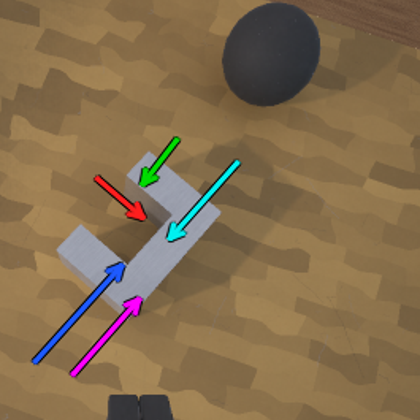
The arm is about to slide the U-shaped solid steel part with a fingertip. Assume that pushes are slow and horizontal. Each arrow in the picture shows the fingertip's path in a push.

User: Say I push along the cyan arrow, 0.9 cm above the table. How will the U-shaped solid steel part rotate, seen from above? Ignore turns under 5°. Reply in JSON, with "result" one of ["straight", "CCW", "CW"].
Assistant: {"result": "CW"}
